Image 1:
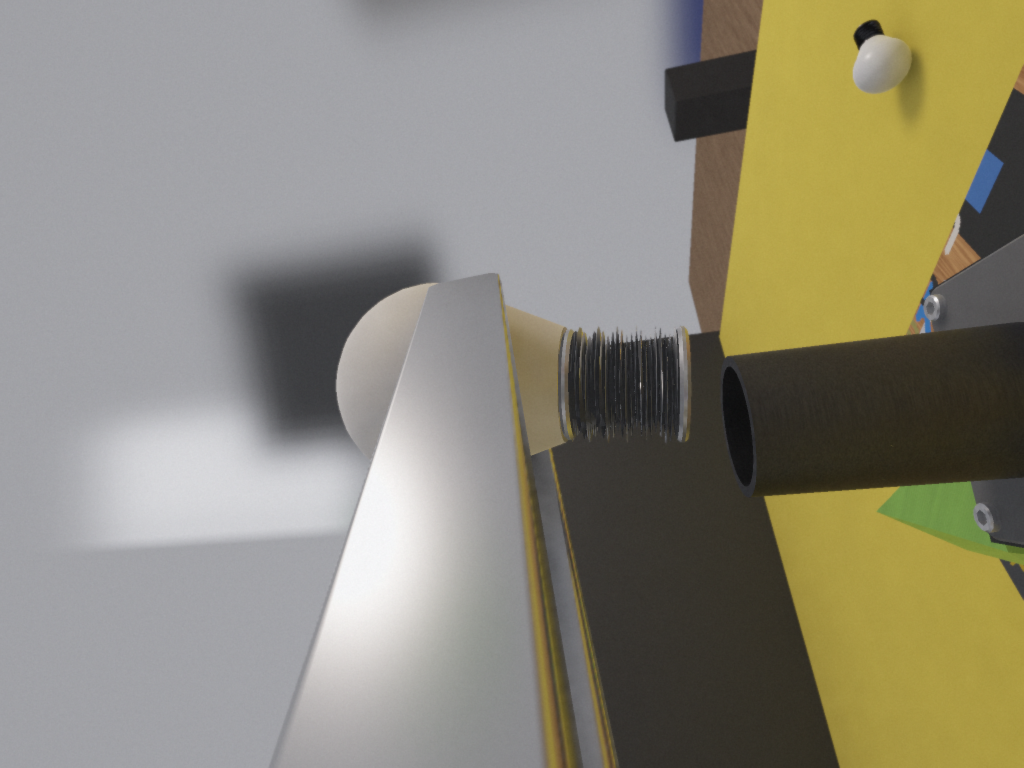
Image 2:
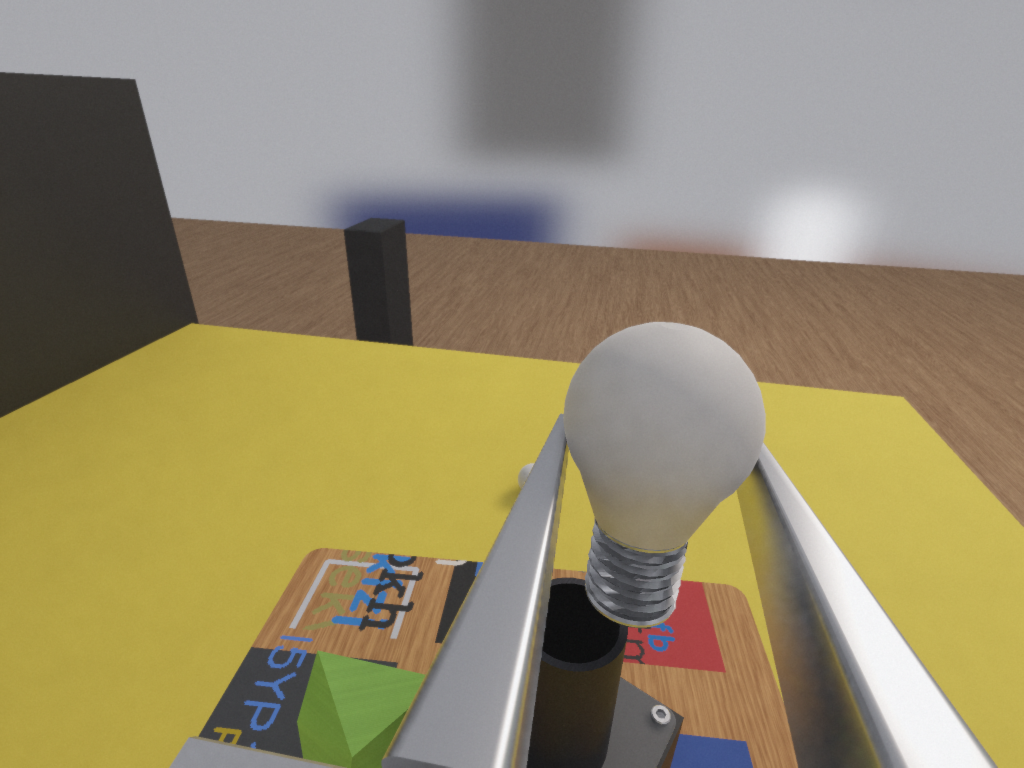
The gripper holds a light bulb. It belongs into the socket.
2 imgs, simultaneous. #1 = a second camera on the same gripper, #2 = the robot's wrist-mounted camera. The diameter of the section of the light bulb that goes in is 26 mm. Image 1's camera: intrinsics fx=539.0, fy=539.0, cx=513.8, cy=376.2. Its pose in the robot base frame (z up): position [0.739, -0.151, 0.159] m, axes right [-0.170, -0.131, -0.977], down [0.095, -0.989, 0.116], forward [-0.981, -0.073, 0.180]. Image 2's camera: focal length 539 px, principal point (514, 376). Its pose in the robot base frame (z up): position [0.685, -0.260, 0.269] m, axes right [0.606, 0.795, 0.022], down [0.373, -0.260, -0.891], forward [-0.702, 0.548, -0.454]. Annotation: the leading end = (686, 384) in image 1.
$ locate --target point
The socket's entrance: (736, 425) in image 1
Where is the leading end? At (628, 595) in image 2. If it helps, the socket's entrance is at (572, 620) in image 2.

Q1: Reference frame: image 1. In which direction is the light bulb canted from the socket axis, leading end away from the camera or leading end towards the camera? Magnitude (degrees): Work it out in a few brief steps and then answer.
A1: Leading end at (686, 384)
50 mm back along its center line: (465, 384)
If it were straight, that would be at (463, 408)
The difference has a component of 2.8 px away from the camera
At about 1.21 px/mm, that's 2.8 / 1.21 = 2.3 mm
Its tail end leans asin(2.3 / 50) = 3° that way, so its leading end points towards the camera
Final answer: 3 degrees towards
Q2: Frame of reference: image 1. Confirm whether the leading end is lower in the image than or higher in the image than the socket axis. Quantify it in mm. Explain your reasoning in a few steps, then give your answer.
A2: Leading end at (686, 384), socket at (736, 425)
Gap along the axis ≈ 11.1 mm
Pushed straight in, it lands at (741, 378)
Its miss has a component of 46.7 px up in the image
Scale that way ≈ 4.56 px/mm
Offset = 46.7 / 4.56 = 10.2 mm
Final answer: 10.2 mm higher
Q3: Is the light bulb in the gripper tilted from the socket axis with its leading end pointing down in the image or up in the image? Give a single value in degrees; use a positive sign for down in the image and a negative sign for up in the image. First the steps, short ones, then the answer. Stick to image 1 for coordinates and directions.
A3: Leading end at (686, 384)
50 mm back along its center line: (465, 384)
If it were straight, that would be at (463, 408)
The difference has a component of 24.3 px up in the image
At about 4.27 px/mm, that's 24.3 / 4.27 = 5.7 mm
Its tail end leans asin(5.7 / 50) = 7° that way, so its leading end points down in the image
Final answer: +7
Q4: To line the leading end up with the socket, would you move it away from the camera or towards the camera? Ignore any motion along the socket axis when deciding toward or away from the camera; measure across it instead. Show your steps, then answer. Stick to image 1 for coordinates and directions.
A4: Image 1: leading end at (686, 384), socket at (736, 425)
Image 2: leading end at (628, 595), socket at (572, 620)
Let g be the gap along the axis, d the offset away from image 1's camera, and s the offset downward in image 1
s ≈ -10.2 mm
In image 1 it looks 8.6 mm out along the axis: 0.98 g + 0.19 d + 0.01 s = 8.6
In image 2 it looks 15.1 mm across the axis (right is positive): -0.84 d - 0.54 s = 15.1
Solving: g = 11.1 mm, d = -11.4 mm
Final answer: Away
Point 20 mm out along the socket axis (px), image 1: (647, 434)
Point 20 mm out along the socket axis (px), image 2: (577, 571)
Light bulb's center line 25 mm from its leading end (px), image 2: (641, 521)
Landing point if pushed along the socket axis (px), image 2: (624, 621)
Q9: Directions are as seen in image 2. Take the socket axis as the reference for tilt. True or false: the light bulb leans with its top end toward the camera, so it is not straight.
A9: False
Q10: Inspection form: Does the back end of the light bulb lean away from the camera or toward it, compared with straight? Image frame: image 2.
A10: The back end leans 7° away from the camera.
